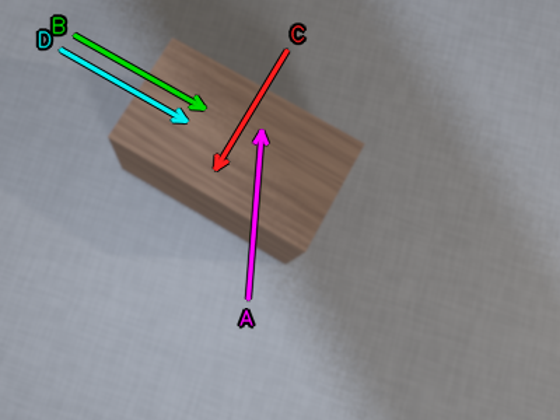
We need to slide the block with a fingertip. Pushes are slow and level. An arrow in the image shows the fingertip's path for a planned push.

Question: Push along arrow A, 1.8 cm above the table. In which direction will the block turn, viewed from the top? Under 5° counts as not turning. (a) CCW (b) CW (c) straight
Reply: a
